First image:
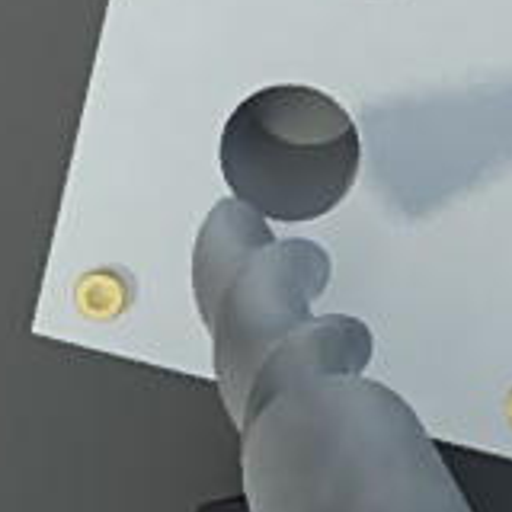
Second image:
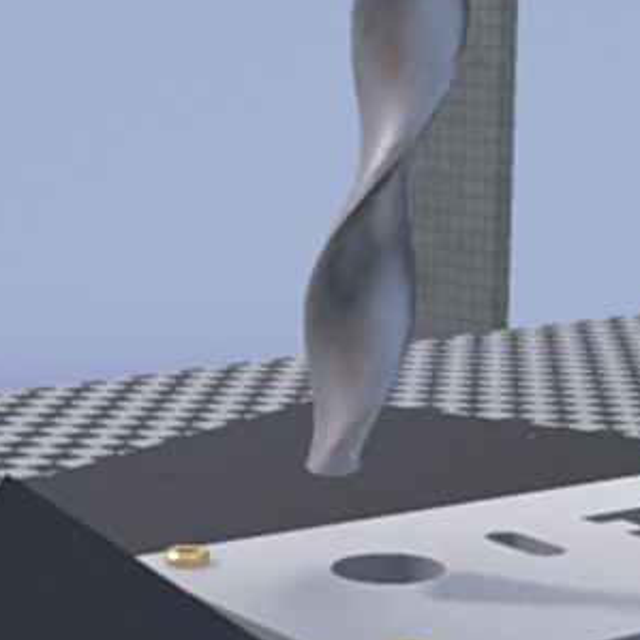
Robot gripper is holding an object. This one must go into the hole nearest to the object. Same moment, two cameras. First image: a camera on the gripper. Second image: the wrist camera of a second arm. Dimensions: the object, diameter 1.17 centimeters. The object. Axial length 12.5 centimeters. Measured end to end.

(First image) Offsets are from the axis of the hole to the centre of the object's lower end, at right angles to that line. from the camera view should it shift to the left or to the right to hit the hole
to the right
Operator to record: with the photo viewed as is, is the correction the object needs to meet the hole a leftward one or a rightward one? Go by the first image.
Rightward
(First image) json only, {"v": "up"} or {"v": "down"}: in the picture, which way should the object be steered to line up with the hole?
{"v": "up"}
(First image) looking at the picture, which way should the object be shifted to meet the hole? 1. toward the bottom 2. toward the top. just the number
2
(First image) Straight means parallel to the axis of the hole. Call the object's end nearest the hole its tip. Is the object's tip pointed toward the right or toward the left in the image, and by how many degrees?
Toward the left, 8°
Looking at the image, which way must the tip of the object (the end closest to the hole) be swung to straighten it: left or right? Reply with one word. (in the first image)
right
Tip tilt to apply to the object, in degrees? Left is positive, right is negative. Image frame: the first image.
-8°
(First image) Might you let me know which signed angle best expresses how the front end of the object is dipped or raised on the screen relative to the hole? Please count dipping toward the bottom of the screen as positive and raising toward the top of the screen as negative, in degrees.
+5°
